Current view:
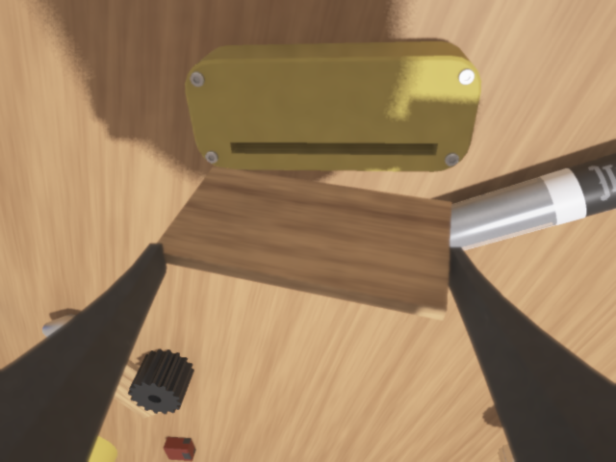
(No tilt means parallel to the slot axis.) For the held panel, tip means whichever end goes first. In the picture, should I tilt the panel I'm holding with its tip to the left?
Yes
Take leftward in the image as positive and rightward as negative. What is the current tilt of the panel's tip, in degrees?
-8.5°
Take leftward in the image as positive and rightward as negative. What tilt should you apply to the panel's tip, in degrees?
8.5°
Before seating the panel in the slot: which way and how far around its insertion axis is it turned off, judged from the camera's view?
clockwise 2.8°
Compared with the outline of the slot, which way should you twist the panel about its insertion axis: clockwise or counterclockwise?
Twist it counterclockwise.
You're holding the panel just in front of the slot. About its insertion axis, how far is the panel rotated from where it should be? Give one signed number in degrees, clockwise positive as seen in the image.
+2.8°
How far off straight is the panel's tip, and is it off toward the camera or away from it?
9.2°, toward the camera
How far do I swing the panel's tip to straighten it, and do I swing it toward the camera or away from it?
9.2°, away from the camera
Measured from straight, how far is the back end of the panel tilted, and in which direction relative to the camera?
9.2°, away from the camera
